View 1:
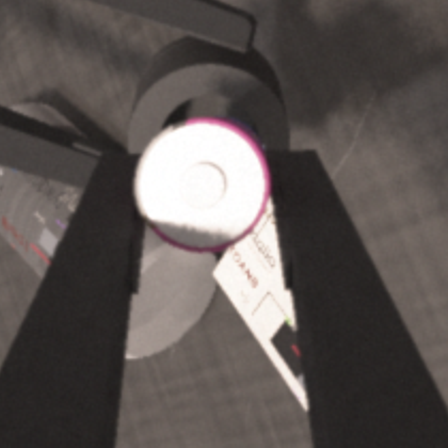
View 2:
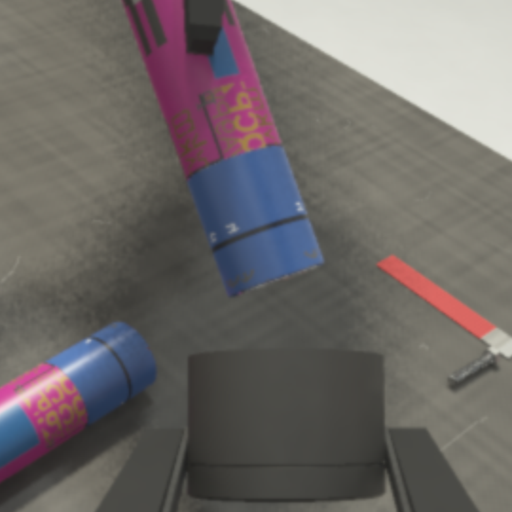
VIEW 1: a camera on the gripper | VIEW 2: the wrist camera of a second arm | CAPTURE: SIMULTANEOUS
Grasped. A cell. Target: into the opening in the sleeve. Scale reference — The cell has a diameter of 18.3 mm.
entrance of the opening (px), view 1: (209, 141)
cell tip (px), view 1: (220, 162)
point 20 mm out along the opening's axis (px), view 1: (210, 181)
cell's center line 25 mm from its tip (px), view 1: (214, 169)
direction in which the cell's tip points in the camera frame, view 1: [0.01, 0.05, 1.00]
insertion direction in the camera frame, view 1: [-0.04, -0.31, 0.95]
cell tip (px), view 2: (277, 281)
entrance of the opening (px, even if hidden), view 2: (286, 357)
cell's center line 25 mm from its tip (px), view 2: (229, 149)
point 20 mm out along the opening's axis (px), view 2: (285, 245)
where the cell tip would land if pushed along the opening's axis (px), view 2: (277, 358)
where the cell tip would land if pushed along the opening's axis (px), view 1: (219, 136)

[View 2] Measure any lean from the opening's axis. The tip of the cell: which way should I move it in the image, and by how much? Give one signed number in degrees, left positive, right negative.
20°

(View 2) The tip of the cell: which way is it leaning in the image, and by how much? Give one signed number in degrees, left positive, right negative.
-20°

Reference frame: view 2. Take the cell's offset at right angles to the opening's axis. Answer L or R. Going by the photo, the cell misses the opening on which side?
L

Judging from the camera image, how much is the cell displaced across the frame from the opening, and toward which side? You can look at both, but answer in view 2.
1.6 mm toward the left

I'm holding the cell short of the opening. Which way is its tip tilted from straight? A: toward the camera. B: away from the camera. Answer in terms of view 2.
B

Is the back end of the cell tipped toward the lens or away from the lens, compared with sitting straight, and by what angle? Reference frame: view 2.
Toward the lens, 8°

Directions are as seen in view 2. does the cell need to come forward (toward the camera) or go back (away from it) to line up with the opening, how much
forward, 1.8 mm

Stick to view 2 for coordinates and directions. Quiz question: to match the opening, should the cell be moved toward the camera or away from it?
Toward it

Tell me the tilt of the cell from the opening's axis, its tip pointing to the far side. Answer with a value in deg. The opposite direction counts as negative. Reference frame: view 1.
21

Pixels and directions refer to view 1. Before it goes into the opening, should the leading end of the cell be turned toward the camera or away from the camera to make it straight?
toward
